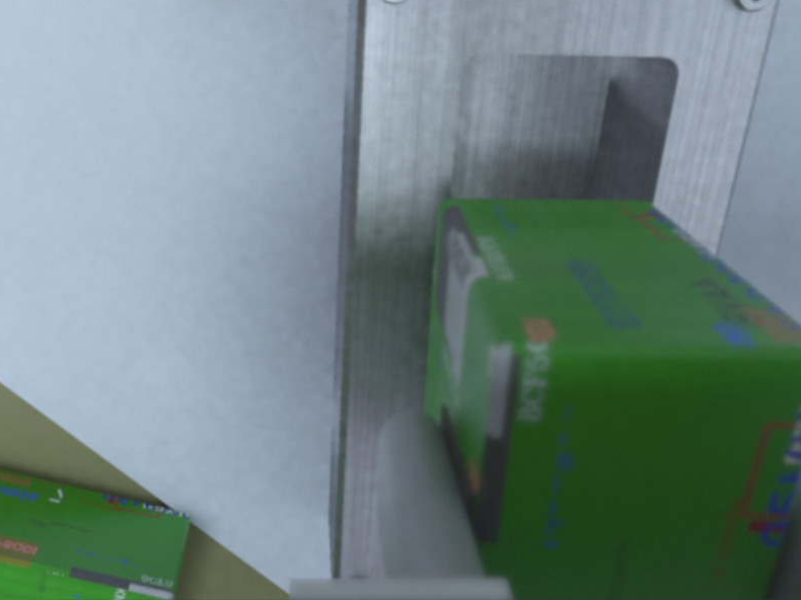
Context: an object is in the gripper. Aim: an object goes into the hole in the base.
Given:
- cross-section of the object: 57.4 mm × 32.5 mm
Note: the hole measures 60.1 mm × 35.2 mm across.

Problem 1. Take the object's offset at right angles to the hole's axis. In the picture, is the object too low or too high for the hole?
It's too low in the picture.
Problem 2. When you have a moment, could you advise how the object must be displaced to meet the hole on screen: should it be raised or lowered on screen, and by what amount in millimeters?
Raised, 17.7 mm
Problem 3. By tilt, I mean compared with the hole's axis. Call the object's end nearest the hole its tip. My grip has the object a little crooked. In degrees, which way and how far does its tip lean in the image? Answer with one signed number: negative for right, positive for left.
-2.4°
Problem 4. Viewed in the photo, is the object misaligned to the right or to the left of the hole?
Left
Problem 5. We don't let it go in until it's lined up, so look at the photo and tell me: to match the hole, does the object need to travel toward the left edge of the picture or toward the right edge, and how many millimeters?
Toward the right edge, 5.8 mm
